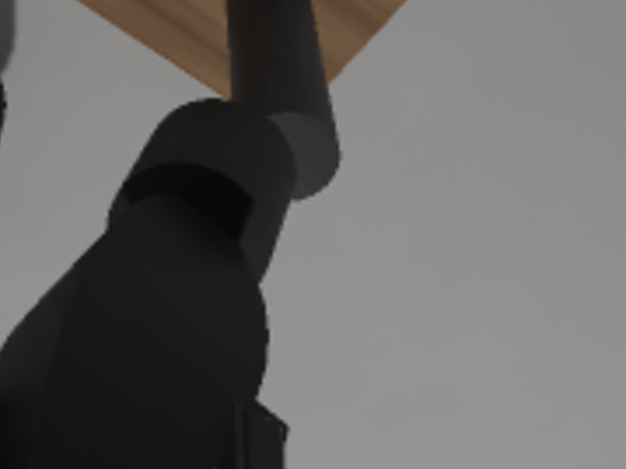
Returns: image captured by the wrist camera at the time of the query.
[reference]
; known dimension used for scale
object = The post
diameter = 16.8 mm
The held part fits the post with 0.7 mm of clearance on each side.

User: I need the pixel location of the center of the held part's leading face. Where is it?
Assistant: (221, 167)
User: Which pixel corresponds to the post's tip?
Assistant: (287, 158)
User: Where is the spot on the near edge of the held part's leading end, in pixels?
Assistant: (217, 97)
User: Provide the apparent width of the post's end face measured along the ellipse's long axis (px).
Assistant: 106
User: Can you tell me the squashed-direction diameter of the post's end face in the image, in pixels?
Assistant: 89
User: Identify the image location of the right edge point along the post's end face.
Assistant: (340, 153)
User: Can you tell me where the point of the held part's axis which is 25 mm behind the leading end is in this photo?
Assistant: (178, 259)
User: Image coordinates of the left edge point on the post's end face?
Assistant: (234, 162)
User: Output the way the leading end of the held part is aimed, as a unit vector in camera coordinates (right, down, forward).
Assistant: [0.16, -0.34, 0.93]
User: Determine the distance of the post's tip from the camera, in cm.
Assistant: 19.9 cm
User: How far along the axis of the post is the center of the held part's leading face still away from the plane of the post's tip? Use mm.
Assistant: 10 mm
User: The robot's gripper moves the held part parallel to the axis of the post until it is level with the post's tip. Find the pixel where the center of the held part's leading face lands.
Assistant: (220, 130)
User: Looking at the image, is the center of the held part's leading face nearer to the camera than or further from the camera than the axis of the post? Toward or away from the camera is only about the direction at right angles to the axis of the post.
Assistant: nearer
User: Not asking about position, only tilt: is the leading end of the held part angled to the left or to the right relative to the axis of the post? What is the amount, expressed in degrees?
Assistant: 14° right
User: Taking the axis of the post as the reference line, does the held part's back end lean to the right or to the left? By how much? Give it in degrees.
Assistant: 14° left
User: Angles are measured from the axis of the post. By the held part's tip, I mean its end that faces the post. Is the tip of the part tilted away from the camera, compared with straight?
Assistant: Yes
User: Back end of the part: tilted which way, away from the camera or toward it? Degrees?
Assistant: Toward the camera, 6°
